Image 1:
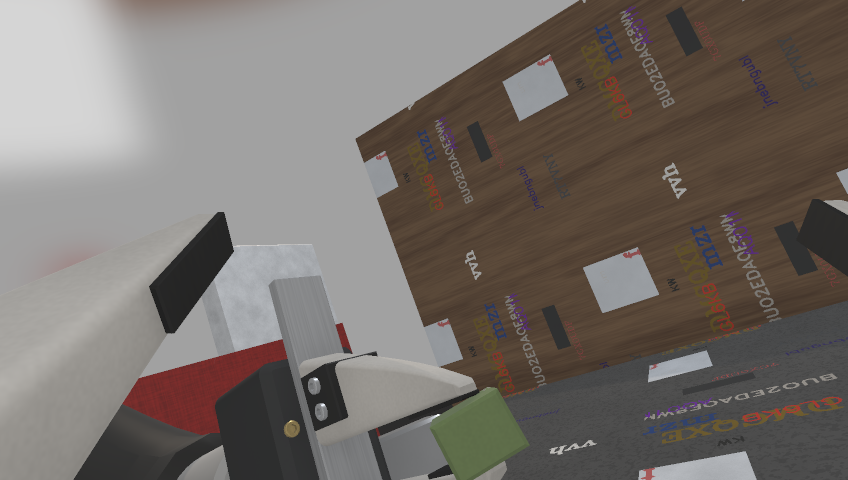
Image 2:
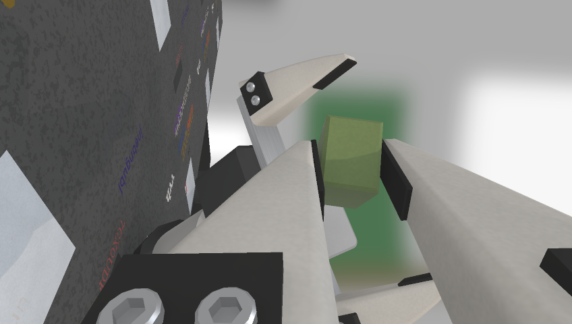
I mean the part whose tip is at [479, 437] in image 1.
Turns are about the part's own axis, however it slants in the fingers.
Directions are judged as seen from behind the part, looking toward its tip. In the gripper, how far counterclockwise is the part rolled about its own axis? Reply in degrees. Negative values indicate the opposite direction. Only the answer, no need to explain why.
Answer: -9
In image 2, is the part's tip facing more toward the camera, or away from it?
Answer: Away
